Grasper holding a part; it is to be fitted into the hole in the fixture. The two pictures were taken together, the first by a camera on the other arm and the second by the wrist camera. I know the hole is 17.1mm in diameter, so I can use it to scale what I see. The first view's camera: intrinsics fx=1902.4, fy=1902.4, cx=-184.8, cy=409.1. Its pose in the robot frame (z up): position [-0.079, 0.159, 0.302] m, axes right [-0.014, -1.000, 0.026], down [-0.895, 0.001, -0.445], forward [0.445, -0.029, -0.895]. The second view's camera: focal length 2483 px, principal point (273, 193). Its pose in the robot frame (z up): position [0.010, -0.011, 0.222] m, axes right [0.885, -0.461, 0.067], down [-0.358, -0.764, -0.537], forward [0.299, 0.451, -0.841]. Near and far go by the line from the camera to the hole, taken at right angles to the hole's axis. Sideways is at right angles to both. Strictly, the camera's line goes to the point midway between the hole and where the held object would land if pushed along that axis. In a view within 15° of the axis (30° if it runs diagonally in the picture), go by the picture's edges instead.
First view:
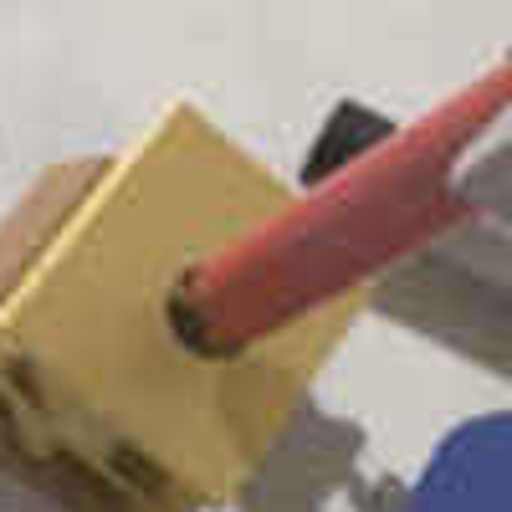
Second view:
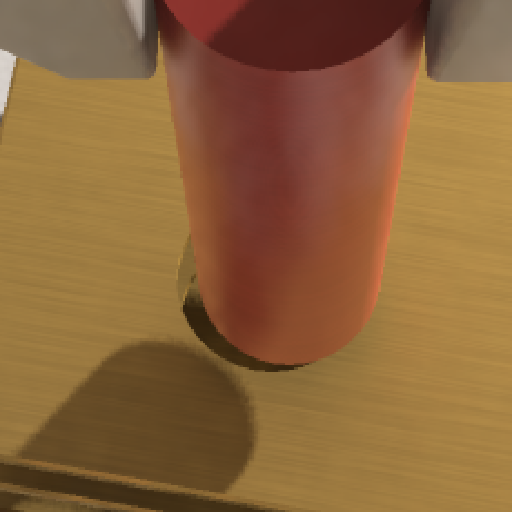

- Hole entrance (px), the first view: (212, 312)
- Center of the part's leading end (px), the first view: (239, 296)
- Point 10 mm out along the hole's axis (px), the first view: (240, 292)
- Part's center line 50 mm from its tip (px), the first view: (413, 190)
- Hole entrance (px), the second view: (271, 279)
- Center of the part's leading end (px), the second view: (289, 275)
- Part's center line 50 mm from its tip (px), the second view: (290, 118)
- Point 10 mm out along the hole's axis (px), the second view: (273, 249)
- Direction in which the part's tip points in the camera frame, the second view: [0.00, 0.25, 0.97]
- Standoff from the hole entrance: 6 mm
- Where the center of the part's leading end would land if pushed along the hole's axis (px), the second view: (287, 292)
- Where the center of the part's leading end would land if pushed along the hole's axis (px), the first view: (222, 309)

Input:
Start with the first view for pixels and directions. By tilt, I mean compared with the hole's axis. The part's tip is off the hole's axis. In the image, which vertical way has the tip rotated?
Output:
Up

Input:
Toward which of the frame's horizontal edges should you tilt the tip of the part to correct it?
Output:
Toward the bottom edge

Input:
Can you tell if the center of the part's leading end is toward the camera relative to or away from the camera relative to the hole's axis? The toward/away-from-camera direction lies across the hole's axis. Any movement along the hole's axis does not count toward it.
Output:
Away

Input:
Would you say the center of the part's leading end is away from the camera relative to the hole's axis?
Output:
Yes

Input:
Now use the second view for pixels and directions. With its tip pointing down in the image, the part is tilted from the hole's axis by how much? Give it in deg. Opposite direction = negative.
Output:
-2.4

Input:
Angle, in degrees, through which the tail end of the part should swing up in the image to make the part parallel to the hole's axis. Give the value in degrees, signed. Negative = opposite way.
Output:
+2.4

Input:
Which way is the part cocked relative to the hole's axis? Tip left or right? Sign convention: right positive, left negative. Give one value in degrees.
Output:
+1.4
